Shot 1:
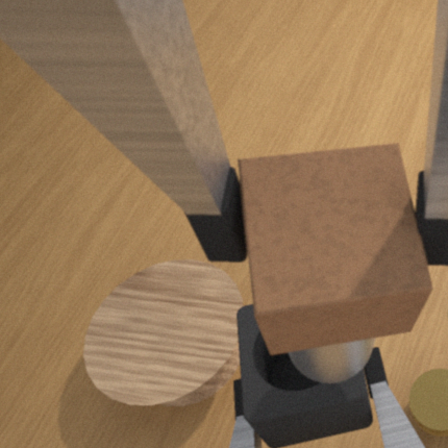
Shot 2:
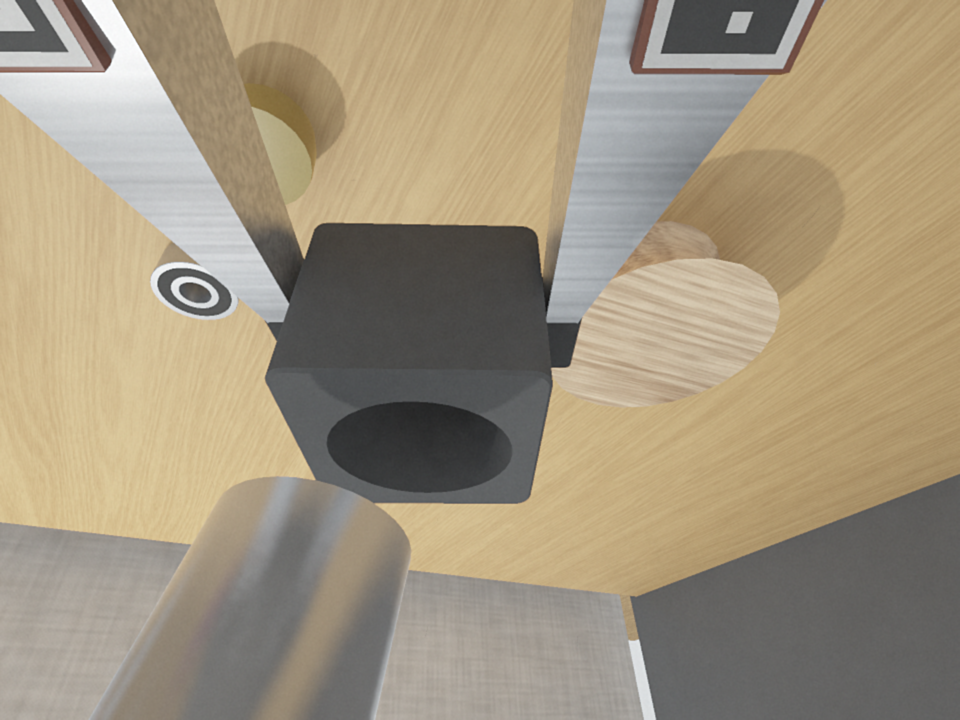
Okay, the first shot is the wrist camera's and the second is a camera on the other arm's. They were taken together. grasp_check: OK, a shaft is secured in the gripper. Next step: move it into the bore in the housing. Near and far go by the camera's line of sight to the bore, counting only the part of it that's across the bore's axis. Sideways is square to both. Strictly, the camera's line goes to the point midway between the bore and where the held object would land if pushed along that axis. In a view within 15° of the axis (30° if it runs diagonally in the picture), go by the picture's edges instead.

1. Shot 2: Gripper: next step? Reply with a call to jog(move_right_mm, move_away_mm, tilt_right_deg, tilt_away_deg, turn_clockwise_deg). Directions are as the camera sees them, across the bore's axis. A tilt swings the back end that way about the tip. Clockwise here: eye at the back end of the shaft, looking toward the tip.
jog(15.7, 6.8, 8, 10, 0)
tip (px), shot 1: (330, 340)
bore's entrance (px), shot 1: (298, 347)
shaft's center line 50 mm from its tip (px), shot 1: (331, 292)
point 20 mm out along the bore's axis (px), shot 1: (288, 324)
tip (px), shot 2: (314, 539)
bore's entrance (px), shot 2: (420, 453)
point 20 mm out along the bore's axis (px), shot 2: (411, 559)
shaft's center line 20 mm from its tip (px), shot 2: (257, 684)
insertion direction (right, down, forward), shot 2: [0.00, -0.77, 0.64]
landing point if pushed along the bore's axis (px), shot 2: (337, 425)
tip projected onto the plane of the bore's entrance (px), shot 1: (337, 362)
